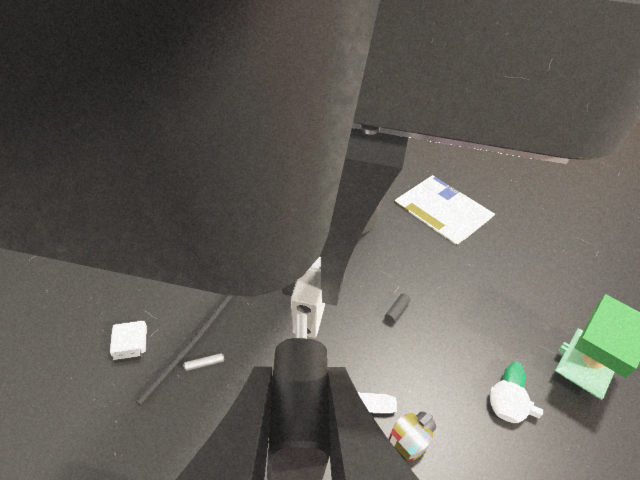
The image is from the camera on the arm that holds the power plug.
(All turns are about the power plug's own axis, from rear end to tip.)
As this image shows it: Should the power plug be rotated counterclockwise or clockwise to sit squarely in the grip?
counterclockwise
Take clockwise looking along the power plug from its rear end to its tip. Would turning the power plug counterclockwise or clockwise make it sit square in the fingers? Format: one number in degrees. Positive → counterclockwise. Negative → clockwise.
4.6
